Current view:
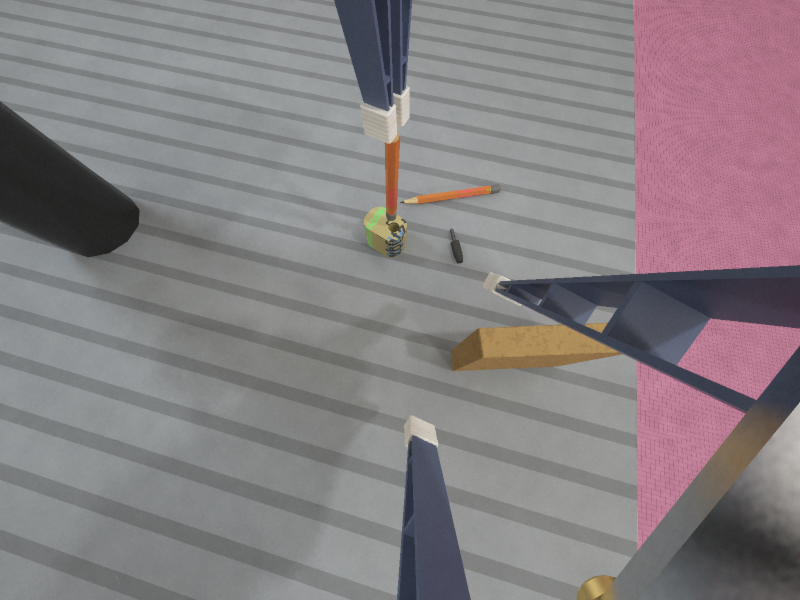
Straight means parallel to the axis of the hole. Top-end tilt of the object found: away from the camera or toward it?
The top end is tilted 6° toward the camera.
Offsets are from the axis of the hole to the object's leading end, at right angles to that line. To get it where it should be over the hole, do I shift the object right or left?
right
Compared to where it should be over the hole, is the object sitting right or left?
left
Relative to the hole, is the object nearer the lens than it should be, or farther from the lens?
Farther
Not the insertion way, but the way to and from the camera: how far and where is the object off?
2 mm too far from the camera
